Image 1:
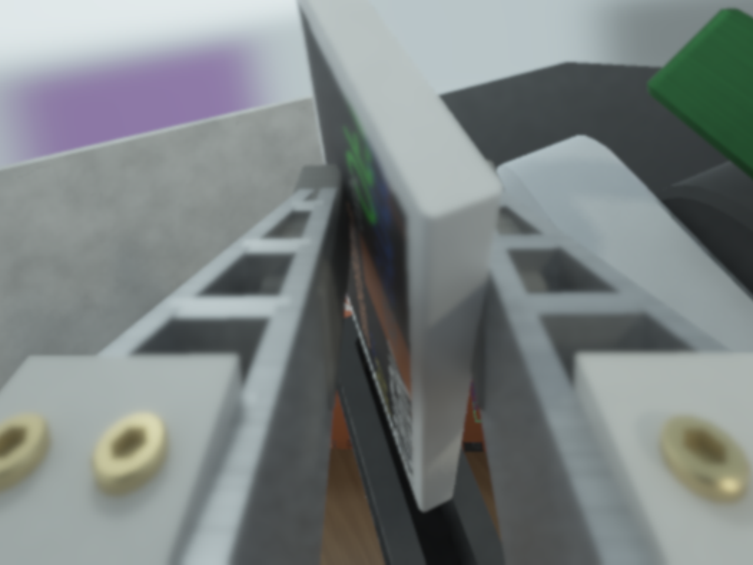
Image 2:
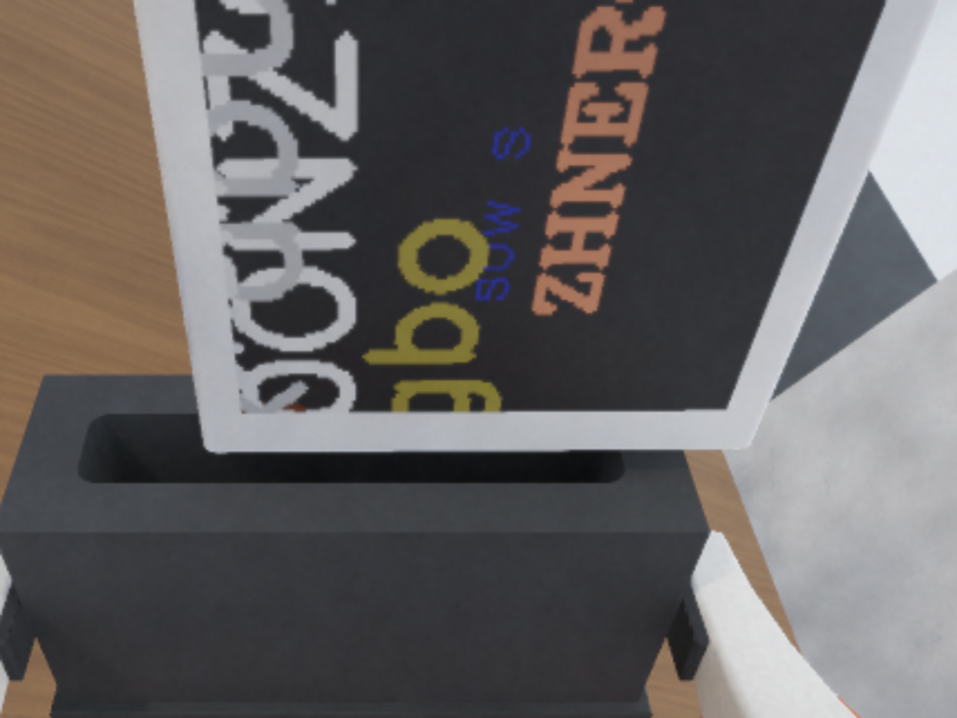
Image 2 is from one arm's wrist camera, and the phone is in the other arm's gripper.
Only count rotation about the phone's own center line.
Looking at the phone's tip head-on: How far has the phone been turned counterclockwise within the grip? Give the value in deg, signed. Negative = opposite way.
-21

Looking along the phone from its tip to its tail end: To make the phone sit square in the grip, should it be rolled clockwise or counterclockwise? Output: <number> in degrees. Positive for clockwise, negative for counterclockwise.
-21
